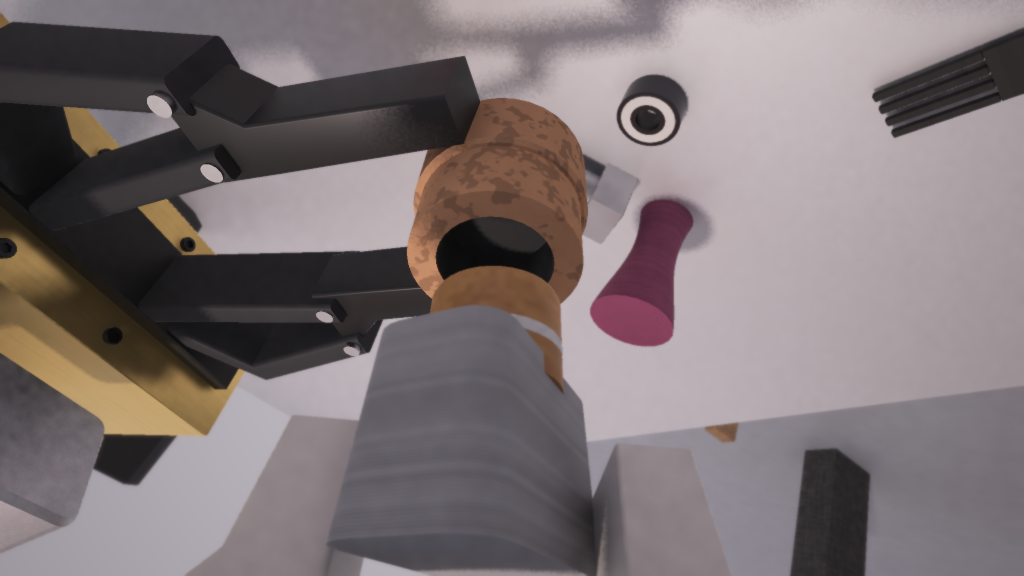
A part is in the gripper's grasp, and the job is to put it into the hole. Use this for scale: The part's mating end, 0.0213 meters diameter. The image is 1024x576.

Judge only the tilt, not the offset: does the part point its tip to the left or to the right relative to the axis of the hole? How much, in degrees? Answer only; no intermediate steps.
2° left
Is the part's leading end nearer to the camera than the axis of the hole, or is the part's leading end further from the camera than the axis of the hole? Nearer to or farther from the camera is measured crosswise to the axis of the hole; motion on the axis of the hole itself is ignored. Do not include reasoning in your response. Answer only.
Nearer
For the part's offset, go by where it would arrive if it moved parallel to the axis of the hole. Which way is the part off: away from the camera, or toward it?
toward
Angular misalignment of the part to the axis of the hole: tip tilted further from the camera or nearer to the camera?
Nearer
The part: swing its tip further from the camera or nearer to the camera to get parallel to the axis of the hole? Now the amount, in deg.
10° further
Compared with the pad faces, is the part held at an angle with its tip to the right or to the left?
Left
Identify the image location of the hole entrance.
[494, 264]
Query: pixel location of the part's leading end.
[496, 302]
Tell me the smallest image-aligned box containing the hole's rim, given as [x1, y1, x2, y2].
[436, 216, 554, 304]
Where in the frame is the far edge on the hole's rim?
[490, 304]
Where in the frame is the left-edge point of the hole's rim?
[435, 257]
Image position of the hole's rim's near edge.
[499, 217]
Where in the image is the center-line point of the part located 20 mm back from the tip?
[490, 417]
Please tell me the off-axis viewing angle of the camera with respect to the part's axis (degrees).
57
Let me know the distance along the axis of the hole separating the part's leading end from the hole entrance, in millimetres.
13
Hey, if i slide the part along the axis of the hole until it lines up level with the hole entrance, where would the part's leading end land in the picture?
[501, 251]
